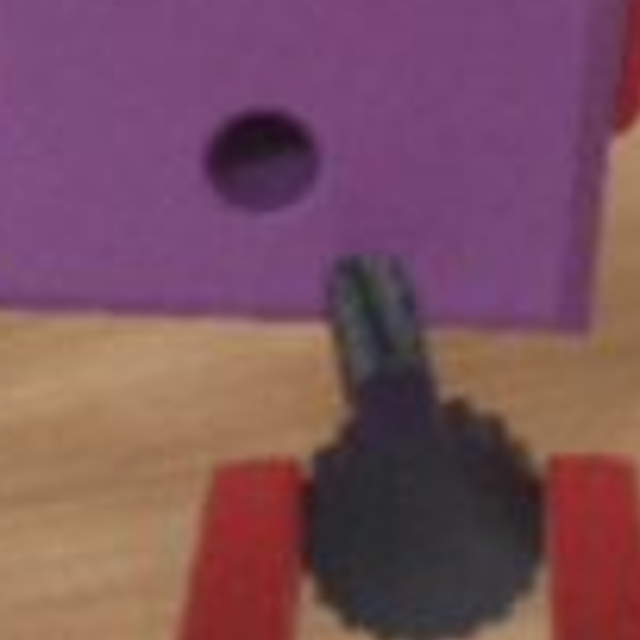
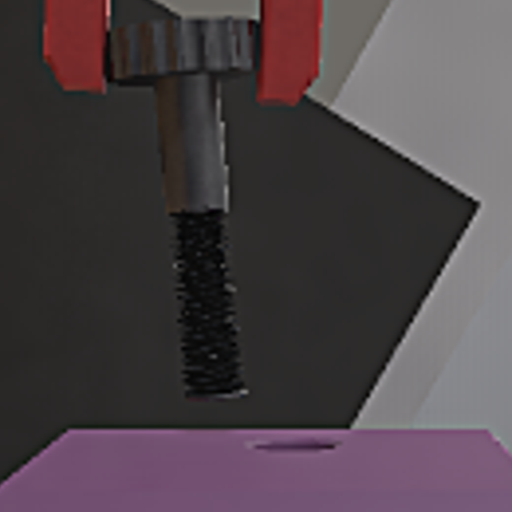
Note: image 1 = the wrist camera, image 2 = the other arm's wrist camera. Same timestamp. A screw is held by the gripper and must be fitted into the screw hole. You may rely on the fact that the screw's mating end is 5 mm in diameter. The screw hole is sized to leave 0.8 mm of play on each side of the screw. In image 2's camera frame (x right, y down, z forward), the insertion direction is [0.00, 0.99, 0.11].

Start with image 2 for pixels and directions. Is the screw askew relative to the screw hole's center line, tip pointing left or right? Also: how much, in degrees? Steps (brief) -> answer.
Tip at (215, 396)
20 mm back along its center line: (190, 137)
If it were straight, that would be at (213, 136)
The difference has a component of 22.5 px left
At about 13.13 px/mm, that's 22.5 / 13.13 = 1.7 mm
Its tail end leans asin(1.7 / 20) = 5° that way, so its tip points right
So: right, 5°
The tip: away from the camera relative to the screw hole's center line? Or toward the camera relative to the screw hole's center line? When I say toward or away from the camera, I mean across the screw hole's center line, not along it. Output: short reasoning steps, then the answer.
Image 2: tip at (215, 396), screw hole at (293, 444)
Image 1: tip at (365, 286), screw hole at (263, 165)
Let g be the gap along the axis, d the offset away from image 2's camera, and s the offset to the right in image 2
s ≈ -5.9 mm
In image 2 it looks 3.7 mm out along the axis: 0.99 g + 0.14 d = 3.7
In image 1 it looks 6.8 mm out along the axis: 0.39 g + 0.92 d + 0.03 s = 6.8
Solving: g = 2.8 mm, d = 6.4 mm
So: away
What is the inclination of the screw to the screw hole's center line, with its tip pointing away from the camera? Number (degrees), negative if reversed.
1
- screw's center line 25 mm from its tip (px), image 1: (420, 507)
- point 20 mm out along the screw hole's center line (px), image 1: (256, 320)
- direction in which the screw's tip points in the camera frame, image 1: [-0.16, -0.34, 0.93]
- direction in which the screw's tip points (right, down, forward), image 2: [0.09, 0.99, 0.12]
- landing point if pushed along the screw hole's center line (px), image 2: (215, 433)
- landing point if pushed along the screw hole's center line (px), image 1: (364, 265)
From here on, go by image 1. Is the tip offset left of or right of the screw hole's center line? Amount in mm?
right, 5.8 mm
